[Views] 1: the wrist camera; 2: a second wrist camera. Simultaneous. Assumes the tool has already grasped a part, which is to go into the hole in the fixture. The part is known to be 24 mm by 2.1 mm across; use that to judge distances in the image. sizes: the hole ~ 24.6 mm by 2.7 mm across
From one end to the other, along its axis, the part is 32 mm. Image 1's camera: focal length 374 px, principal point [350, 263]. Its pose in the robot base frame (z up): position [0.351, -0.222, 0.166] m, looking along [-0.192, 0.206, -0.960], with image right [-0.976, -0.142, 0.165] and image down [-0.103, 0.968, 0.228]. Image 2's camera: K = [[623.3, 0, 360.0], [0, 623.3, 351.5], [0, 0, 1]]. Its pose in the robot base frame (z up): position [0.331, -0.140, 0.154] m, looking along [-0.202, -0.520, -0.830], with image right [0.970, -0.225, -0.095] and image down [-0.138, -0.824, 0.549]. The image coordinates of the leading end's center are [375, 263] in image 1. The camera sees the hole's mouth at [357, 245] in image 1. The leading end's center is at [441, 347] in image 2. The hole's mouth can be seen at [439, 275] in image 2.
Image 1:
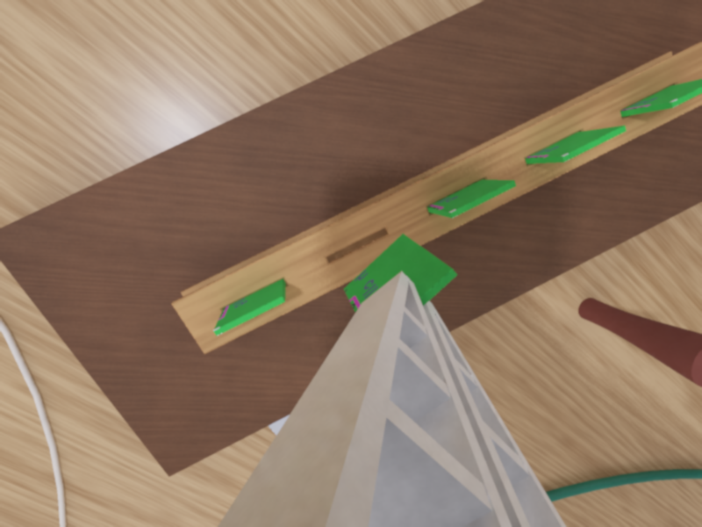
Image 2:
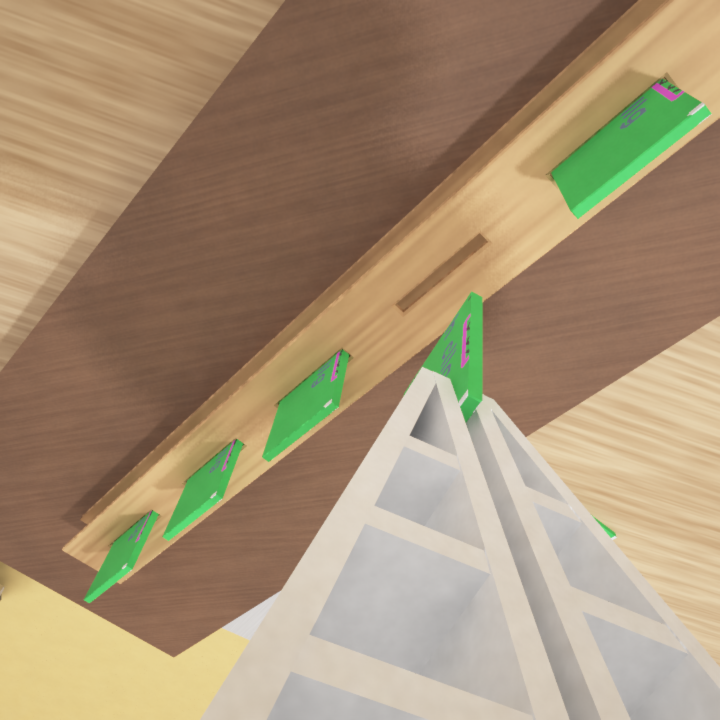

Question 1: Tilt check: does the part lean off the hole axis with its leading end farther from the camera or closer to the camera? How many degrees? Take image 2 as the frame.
farther, 4.3 deg
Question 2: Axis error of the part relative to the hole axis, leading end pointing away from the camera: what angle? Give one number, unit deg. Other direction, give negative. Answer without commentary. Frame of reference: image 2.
4.3
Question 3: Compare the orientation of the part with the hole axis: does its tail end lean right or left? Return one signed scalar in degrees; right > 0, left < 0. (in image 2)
-3.8
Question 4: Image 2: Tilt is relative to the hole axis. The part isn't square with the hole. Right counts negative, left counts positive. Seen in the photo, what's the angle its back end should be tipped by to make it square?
-3.8°
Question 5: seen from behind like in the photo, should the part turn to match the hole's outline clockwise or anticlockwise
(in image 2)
clockwise
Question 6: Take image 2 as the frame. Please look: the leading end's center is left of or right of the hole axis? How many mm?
0 mm
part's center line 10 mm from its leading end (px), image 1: [384, 274]
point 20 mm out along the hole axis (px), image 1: [369, 257]
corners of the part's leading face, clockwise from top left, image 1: [343, 288], [402, 233], [407, 238], [348, 293]
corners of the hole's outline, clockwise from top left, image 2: [394, 306], [479, 234], [488, 243], [403, 313]
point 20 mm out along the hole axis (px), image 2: [440, 323]
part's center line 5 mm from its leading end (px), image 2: [439, 361]
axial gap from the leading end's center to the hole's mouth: 28 mm
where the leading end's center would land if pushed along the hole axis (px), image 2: [439, 275]
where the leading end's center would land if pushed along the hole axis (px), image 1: [357, 245]
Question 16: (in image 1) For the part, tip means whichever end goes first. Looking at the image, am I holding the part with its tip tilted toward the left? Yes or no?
Yes
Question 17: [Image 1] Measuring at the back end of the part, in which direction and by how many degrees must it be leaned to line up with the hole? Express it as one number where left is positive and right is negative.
+2.4°
